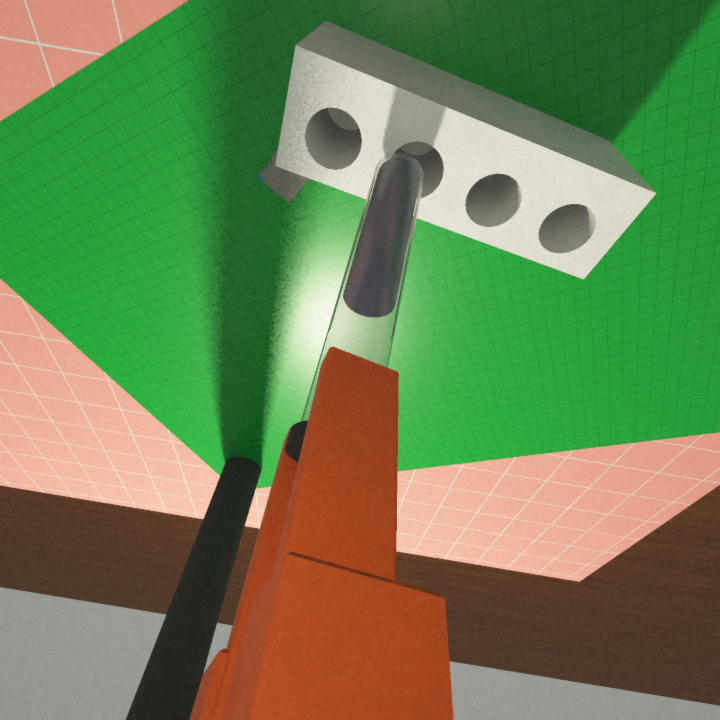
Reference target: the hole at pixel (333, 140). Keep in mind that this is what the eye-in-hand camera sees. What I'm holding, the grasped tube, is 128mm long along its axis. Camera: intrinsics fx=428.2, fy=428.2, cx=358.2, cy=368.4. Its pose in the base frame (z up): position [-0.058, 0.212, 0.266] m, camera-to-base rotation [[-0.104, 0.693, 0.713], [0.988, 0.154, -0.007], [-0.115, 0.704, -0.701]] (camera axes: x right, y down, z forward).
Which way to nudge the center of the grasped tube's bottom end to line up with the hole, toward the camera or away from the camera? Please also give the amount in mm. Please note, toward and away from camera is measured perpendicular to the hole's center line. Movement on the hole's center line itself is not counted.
Toward, 1.3 mm
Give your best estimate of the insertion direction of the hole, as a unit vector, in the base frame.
[0.00, 0.00, -1.00]
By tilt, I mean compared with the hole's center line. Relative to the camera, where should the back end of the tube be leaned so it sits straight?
Toward the camera
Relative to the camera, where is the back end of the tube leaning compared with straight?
Away from the camera
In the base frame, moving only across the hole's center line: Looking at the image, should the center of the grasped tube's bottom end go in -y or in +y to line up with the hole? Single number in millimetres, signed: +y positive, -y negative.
-30.3
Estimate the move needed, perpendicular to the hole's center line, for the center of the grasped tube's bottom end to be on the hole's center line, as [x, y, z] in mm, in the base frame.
[-6.7, -30.3, 0.0]
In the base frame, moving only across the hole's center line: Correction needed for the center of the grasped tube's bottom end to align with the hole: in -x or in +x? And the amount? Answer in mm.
-x, 6.7 mm
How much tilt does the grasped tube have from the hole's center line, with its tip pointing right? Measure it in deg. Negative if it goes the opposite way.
1
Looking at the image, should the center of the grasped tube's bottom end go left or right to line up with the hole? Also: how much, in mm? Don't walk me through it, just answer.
Left, 31.0 mm
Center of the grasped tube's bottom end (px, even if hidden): (399, 175)
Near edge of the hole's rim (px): (340, 109)
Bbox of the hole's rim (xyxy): [305, 107, 361, 169]
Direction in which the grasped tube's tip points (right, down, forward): [0.19, -0.83, 0.52]
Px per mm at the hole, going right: 2.4
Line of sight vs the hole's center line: 19°
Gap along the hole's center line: 9.8 mm
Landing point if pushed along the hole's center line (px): (400, 166)
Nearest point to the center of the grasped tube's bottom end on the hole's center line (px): (329, 147)
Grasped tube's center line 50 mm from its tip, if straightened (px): (392, 232)
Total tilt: 14°
